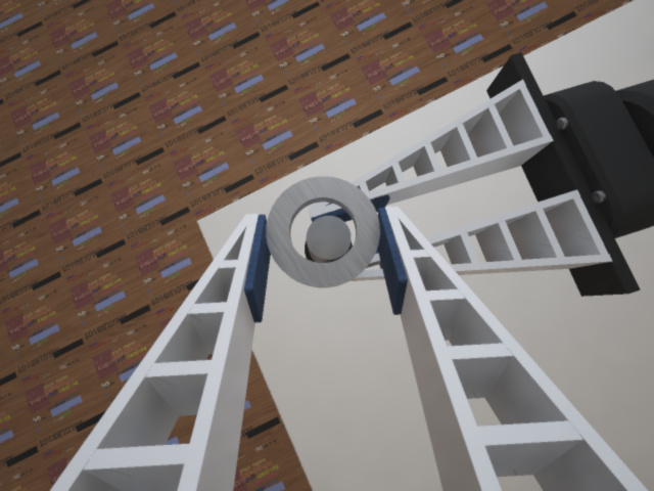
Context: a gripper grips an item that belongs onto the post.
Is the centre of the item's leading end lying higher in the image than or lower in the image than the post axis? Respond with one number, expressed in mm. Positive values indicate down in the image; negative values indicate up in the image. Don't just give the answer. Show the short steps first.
Leading end at (323, 233), post at (328, 237)
Gap along the axis ≈ 13.3 mm
Pushed straight on, it lands at (323, 241)
Its miss has a component of 3.7 px down in the image
Scale that way ≈ 2.43 px/mm
Offset = 3.7 / 2.43 = 1.5 mm
Answer: 1.5

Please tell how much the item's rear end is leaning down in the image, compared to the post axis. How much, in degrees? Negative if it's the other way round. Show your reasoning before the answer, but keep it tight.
Leading end at (323, 233)
10 mm back along its center line: (322, 225)
If it were straight, that would be at (322, 225)
The difference has a component of 0.1 px down in the image
At about 2.92 px/mm, that's 0.1 / 2.92 = 0.0 mm
Its rear end leans asin(0.0 / 10) = 0° that way
Answer: 0

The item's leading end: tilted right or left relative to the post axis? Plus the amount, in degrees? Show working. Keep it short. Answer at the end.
Leading end at (323, 233)
10 mm back along its center line: (322, 225)
If it were straight, that would be at (322, 225)
The difference has a component of 0.0 px left
At about 3.02 px/mm, that's 0.0 / 3.02 = 0.0 mm
Its rear end leans asin(0.0 / 10) = 0° that way
Answer: 0°
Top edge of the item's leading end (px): (323, 181)
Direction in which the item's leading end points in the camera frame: [0.00, 0.20, 0.98]
